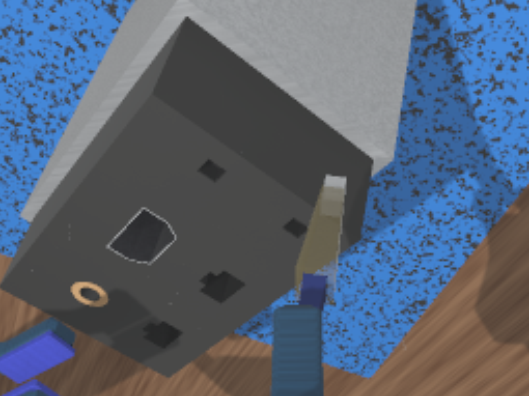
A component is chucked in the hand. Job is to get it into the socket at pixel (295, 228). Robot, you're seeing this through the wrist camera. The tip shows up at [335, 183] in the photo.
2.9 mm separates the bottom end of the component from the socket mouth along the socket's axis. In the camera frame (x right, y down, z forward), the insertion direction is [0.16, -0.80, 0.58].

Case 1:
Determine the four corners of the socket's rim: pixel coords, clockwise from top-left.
[282, 228], [294, 218], [309, 228], [297, 238]

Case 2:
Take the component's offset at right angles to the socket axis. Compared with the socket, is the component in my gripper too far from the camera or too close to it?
It's too close to the camera.

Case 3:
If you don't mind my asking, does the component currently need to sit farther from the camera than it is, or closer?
farther

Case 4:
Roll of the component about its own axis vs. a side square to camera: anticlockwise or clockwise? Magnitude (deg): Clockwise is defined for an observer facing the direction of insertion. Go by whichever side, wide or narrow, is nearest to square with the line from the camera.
Can't tell exactly from this view: probably between 9 degrees clockwise and 29 degrees anticlockwise. A closer look or another angle would help.

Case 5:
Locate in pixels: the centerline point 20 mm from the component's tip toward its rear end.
[322, 251]

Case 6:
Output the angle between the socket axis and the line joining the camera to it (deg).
46

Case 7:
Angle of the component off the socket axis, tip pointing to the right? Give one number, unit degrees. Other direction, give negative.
0

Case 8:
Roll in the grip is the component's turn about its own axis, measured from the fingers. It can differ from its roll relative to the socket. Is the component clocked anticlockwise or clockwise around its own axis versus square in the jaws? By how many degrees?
Hard to tell from this view: somewhere between 11 degrees clockwise and 27 degrees anticlockwise. I'd look again from closer, or from another side.

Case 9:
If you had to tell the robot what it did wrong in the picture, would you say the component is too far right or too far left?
I'd say it's too far right.

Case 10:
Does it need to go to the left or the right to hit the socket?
left

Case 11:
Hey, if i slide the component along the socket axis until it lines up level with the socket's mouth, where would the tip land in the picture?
[337, 174]

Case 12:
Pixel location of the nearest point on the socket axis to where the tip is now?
[293, 237]
